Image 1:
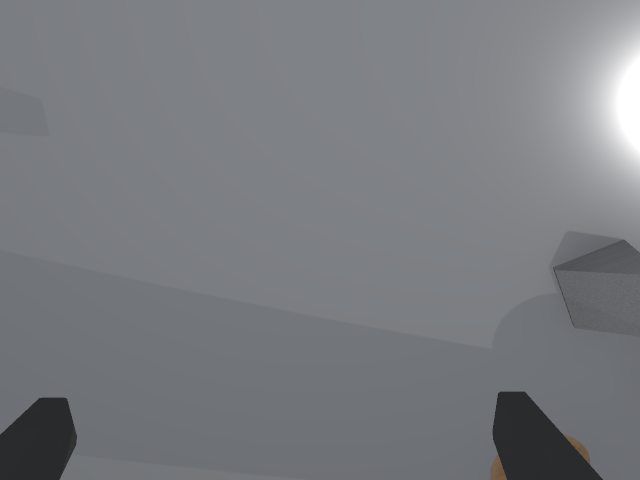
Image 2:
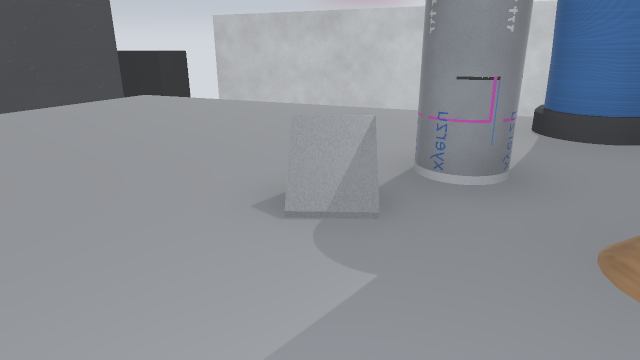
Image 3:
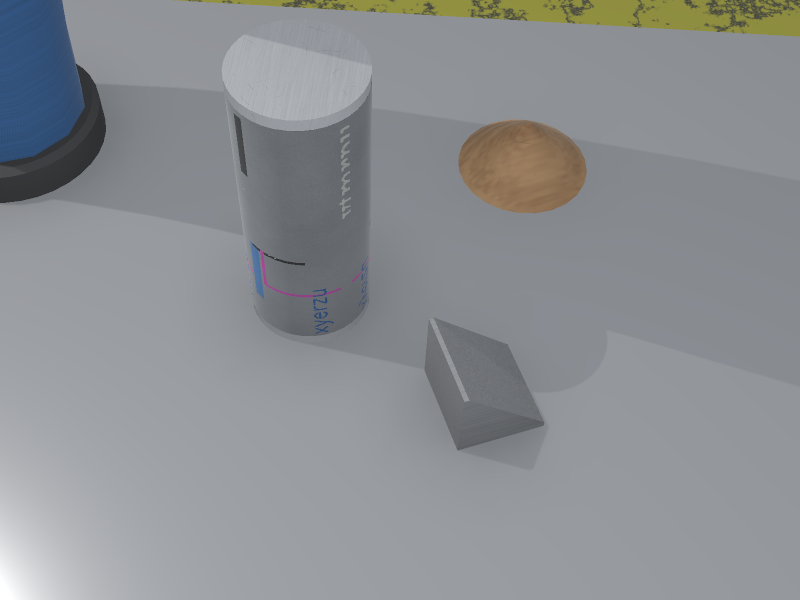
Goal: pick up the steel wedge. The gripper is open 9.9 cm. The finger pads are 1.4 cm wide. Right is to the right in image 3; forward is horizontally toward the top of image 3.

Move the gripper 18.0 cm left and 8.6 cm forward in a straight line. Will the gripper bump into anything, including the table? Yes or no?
No
